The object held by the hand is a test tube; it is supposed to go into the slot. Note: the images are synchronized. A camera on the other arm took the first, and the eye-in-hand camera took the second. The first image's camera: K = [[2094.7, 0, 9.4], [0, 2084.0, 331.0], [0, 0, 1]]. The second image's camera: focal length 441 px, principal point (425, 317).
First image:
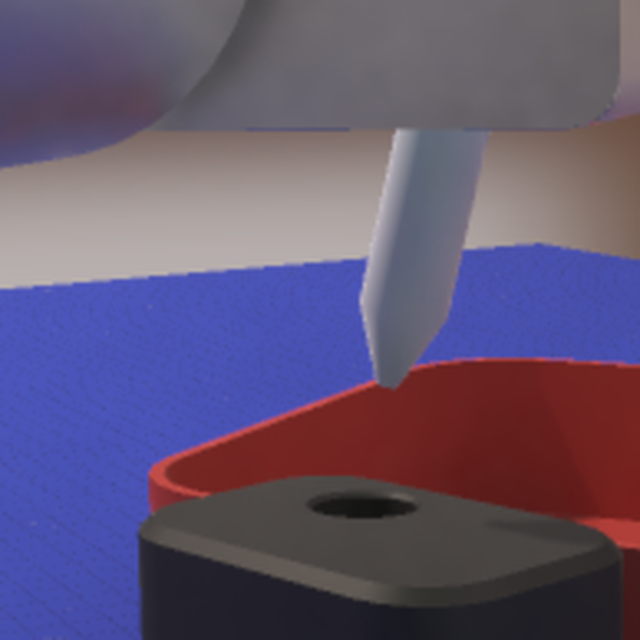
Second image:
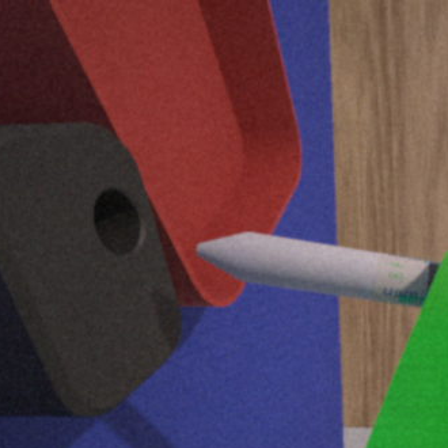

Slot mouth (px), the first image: (364, 504)
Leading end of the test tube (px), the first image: (387, 384)
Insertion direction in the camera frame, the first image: [0.04, 0.99, 0.15]
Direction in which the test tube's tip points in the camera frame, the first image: [-0.16, 0.95, 0.26]
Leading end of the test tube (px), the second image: (198, 249)
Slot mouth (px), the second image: (121, 222)
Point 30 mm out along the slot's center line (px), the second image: (244, 221)
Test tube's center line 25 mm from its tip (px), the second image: (305, 266)
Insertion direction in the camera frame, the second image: [-1.00, 0.00, 0.05]
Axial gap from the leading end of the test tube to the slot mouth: 18 mm
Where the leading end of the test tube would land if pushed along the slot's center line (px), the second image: (125, 250)
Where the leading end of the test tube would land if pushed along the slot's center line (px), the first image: (389, 513)
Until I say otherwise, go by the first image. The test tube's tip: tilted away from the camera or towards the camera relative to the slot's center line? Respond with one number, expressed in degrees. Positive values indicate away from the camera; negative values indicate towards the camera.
4
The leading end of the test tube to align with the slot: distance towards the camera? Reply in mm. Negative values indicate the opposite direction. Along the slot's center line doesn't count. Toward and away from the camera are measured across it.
-6
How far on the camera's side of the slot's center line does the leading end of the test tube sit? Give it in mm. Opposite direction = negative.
6
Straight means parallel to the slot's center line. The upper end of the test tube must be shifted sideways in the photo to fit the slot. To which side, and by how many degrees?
Left, 13°
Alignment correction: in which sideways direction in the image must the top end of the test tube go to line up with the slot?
Left
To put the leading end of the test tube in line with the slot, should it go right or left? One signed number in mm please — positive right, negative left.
-3
